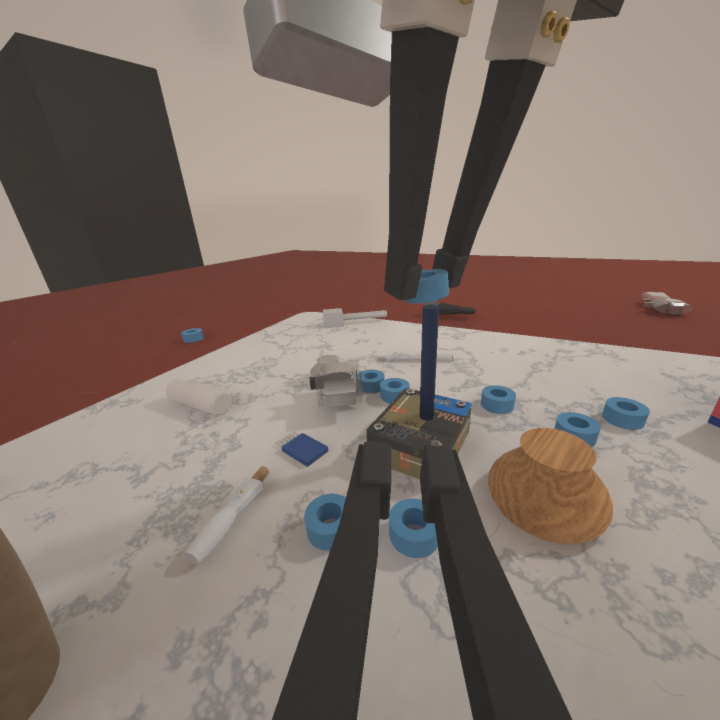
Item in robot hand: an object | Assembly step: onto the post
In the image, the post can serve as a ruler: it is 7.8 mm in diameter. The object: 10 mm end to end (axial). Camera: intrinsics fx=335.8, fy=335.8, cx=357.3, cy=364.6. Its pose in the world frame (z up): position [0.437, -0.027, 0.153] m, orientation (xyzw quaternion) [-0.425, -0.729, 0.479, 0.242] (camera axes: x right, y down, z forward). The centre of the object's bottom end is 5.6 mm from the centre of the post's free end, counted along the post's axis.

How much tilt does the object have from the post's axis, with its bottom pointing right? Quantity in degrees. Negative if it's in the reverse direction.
7
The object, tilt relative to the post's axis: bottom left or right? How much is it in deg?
right, 7°
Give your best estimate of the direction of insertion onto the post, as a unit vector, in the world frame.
[0.00, 0.00, -1.00]
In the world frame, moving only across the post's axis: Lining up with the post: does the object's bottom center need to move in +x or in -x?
-x
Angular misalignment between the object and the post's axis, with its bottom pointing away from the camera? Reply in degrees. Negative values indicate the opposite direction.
2
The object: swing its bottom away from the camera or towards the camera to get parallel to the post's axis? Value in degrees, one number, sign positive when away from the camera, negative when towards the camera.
-2
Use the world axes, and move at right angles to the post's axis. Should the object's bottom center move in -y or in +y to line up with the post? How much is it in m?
+y, 0.0015 m
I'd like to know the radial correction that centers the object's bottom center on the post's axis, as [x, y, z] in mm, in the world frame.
[-3.3, 1.5, 0.0]
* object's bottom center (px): (425, 296)
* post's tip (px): (430, 306)
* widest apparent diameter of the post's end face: 17 px
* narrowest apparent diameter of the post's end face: 4 px
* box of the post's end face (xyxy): [422, 304, 439, 309]
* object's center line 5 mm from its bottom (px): (424, 285)
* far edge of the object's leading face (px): (426, 290)
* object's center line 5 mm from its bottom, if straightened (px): (426, 285)
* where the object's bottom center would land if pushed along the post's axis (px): (425, 308)
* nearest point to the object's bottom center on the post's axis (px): (431, 295)
